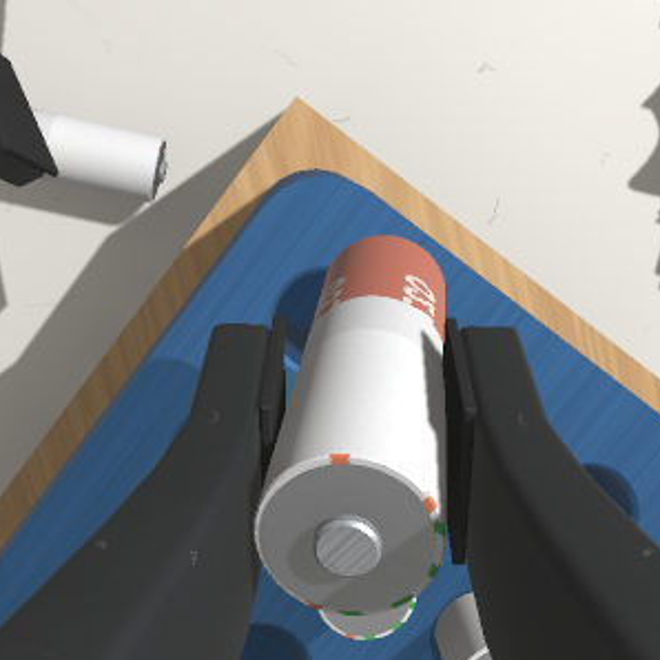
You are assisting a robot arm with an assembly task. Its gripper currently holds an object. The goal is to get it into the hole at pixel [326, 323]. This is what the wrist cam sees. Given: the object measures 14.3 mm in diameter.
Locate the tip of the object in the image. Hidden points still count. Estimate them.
[384, 291]

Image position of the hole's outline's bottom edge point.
[326, 374]

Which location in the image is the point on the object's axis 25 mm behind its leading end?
[370, 387]

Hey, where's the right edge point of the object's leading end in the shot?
[445, 294]

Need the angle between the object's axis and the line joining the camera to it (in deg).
22

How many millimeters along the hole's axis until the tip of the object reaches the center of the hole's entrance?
Can't tell exactly when looking along the axis: probably 22 to 38 mm. A side view would help.

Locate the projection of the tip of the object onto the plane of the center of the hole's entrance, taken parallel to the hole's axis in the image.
[363, 263]

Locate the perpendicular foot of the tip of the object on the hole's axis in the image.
[337, 364]

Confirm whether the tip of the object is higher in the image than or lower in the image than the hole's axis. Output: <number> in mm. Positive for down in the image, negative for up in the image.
-8.7

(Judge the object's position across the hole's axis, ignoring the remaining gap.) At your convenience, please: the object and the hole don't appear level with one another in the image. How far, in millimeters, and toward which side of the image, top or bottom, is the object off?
Toward the top, 8.7 mm

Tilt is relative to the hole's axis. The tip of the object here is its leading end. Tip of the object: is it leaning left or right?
Right.

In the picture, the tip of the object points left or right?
right

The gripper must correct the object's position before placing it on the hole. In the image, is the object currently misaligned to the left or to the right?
To the right

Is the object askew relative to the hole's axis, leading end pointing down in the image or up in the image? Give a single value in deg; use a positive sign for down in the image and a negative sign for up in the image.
-13

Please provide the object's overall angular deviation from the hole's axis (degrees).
16
